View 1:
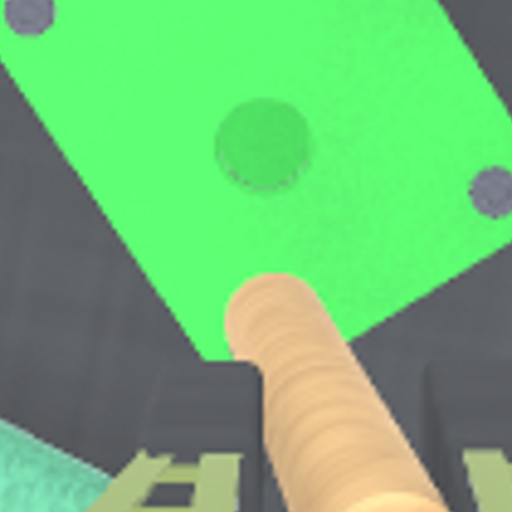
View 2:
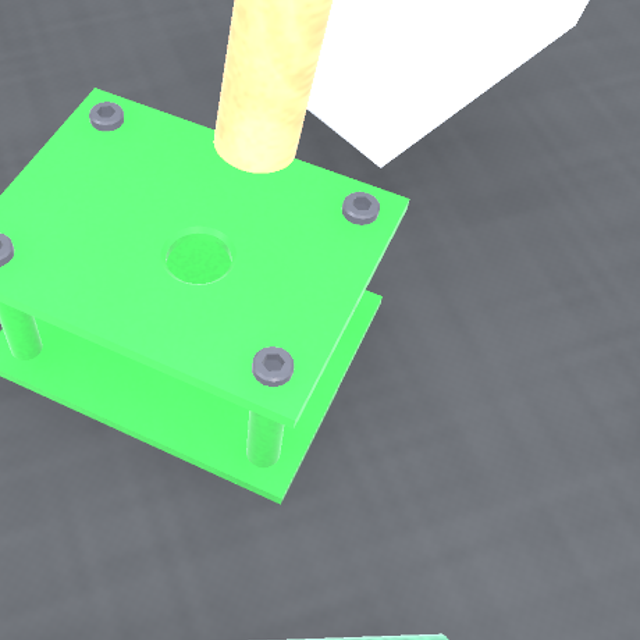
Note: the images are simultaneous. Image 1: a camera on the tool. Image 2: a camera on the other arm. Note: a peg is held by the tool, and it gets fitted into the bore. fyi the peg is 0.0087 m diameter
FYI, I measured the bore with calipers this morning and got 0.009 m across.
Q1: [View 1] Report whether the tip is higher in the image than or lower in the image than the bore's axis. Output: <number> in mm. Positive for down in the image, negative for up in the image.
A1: 10.2
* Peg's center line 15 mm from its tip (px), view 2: (280, 14)
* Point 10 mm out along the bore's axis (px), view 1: (262, 166)
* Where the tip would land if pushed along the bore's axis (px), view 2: (245, 302)
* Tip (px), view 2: (254, 149)
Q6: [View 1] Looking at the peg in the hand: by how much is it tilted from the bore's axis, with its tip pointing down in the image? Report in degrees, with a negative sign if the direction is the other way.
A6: 1
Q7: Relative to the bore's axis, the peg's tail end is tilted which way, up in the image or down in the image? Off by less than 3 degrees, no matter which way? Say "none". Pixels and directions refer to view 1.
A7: none
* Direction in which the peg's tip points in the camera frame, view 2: [-0.13, 0.60, 0.79]
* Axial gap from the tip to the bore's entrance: 26.6 mm
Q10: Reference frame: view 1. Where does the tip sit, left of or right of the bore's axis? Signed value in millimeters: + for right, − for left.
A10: 1.3
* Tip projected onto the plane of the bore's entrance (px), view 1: (276, 243)
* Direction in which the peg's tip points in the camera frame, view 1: [-0.13, -0.14, 0.98]
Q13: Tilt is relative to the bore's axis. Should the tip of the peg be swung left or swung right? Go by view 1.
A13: It should be swung right.
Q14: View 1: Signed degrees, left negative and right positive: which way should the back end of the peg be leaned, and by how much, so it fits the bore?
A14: -9°
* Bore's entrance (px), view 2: (198, 254)
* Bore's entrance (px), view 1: (264, 147)
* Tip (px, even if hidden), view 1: (273, 320)
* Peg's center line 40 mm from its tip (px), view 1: (362, 505)
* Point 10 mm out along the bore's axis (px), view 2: (197, 203)
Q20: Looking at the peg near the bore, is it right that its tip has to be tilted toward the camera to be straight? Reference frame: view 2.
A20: No
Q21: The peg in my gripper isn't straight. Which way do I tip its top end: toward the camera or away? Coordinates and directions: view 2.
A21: Toward the camera.
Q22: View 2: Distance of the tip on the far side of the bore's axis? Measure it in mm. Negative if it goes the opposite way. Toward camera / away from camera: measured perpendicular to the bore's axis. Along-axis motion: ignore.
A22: -8.1
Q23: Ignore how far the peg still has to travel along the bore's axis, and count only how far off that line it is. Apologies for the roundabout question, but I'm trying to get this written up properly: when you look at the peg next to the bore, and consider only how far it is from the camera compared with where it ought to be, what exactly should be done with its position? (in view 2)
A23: Move it farther from the camera
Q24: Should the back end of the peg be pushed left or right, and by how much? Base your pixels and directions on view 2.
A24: Left, 7°
